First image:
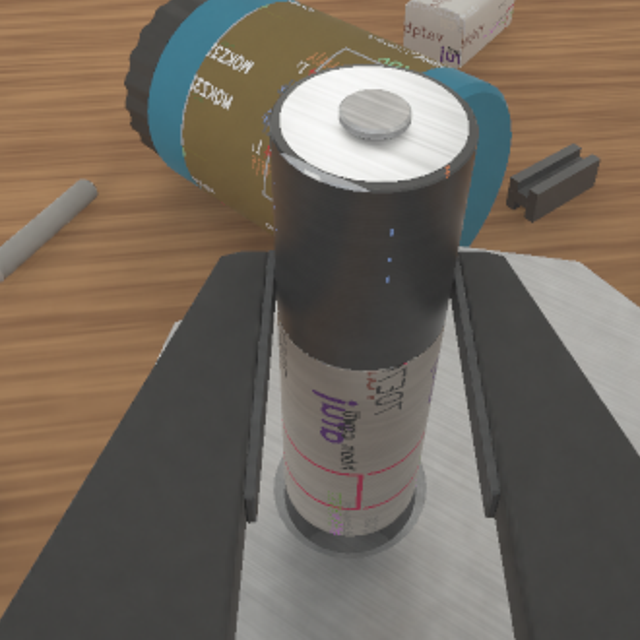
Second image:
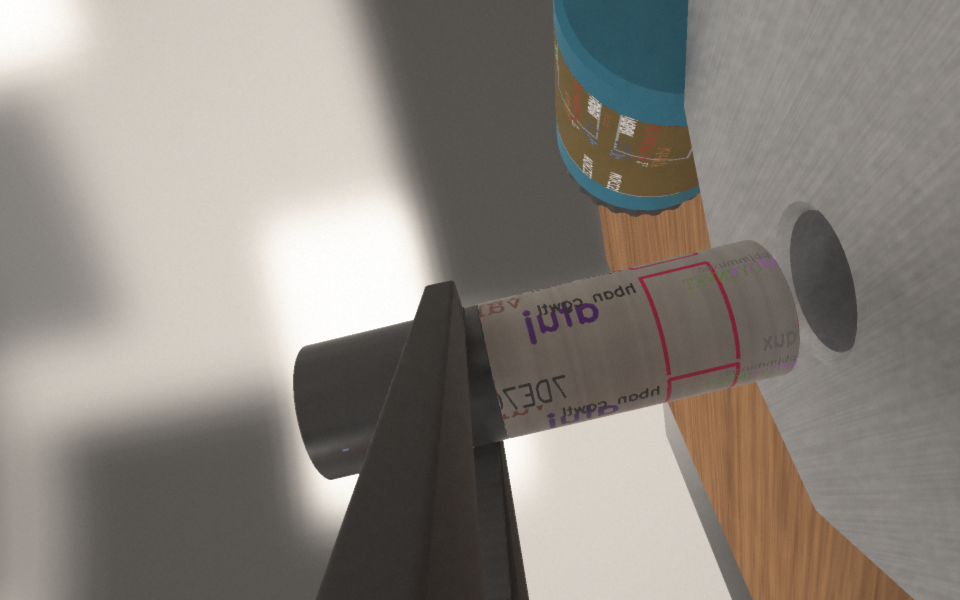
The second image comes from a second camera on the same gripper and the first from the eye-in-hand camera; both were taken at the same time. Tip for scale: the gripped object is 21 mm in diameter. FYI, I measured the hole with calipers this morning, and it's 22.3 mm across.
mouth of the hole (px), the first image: [350, 483]
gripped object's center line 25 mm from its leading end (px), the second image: [602, 344]
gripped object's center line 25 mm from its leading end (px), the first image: [357, 379]
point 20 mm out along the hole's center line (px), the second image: [680, 309]
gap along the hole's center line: 8.3 mm

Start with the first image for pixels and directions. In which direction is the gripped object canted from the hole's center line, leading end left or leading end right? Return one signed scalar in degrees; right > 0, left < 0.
-1
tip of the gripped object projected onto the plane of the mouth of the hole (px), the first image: [350, 499]
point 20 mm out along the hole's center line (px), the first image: [352, 409]
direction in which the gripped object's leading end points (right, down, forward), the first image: [-0.06, 0.75, 0.66]
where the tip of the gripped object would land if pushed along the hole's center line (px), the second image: [820, 295]

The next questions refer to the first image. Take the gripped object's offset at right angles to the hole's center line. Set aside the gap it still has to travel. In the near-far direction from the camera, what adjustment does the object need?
Move it farther from the camera.
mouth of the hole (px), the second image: [811, 283]

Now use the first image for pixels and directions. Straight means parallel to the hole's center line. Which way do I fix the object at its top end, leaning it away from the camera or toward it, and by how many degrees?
Away from the camera, 4°

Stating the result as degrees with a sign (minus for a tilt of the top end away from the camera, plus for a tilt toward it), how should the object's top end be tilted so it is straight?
-4°
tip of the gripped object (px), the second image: [764, 306]
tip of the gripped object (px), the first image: [350, 471]

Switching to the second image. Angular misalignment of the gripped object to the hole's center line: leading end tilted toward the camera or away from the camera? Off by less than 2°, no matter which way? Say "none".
away

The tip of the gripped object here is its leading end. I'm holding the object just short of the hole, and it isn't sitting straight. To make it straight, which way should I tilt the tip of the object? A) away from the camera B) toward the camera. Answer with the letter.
B

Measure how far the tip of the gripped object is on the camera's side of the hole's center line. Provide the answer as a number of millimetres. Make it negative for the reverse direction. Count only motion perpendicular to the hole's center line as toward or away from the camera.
2.2

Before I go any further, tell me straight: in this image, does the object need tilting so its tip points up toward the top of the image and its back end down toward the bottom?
No

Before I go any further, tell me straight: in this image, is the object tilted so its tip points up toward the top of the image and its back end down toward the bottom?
Yes
